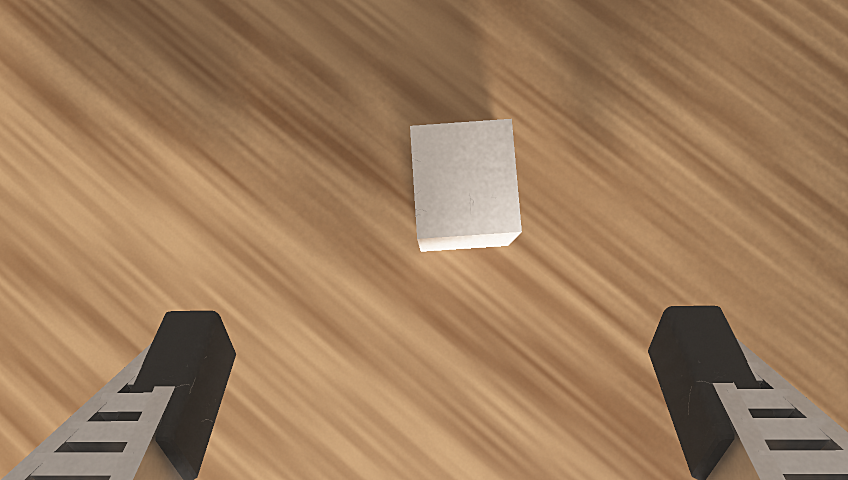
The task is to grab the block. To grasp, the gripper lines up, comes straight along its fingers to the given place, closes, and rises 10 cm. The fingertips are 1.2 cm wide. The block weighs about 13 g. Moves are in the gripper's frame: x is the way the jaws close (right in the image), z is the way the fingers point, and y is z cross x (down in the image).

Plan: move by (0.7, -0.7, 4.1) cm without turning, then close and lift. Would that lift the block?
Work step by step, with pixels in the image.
Open fingertips: (293, 183) and (639, 177)
Their height above the table: 1.3 cm
Way in: clear.
The fingers overlap it by 1.9 cm from their tips.
Width at the pads: 2.3 cm
Once gripped, the pads press on it head-on.
Weight: about 13 g
Center of mass: (462, 190)
The pads can hold that.
Answer: Yes.
